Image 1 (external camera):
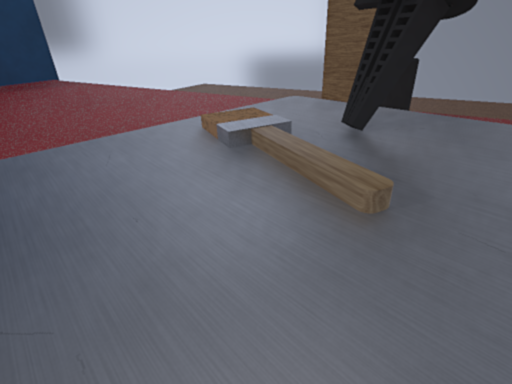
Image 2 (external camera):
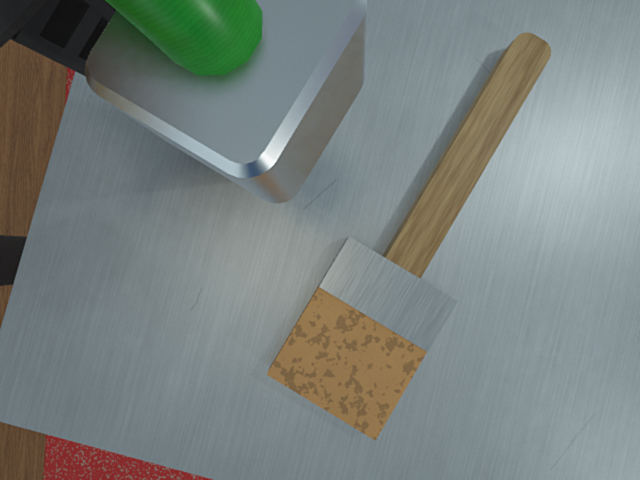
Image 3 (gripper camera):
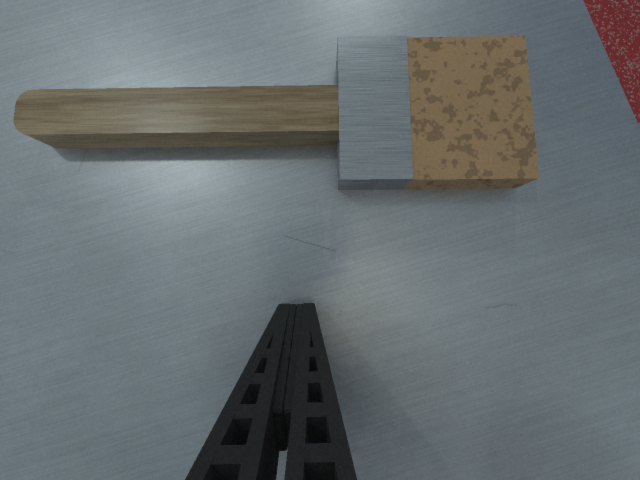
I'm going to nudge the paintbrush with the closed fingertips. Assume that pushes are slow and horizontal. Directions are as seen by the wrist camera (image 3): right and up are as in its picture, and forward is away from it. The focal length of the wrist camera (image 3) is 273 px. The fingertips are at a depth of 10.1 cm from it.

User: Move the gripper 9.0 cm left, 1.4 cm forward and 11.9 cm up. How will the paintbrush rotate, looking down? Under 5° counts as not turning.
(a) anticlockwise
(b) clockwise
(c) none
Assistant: b

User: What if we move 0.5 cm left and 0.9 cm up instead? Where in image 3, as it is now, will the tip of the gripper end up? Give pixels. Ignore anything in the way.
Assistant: (285, 294)

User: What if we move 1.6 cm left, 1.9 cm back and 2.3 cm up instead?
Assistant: (237, 261)
